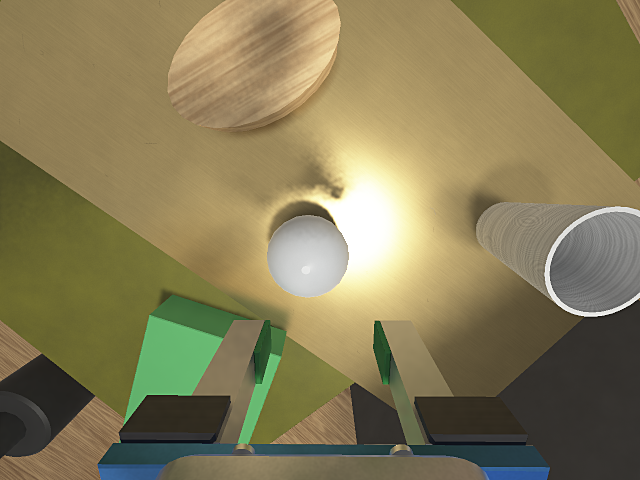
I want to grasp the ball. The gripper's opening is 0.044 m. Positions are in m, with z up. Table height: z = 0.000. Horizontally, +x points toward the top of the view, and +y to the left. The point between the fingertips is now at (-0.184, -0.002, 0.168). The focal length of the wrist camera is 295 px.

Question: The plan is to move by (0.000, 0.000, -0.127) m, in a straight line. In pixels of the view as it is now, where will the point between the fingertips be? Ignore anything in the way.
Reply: (322, 250)

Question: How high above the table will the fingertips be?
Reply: 0.041 m

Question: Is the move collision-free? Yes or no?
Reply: No

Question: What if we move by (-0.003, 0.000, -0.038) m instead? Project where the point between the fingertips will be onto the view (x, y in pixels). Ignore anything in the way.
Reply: (322, 301)

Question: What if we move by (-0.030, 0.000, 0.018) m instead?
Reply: (322, 426)
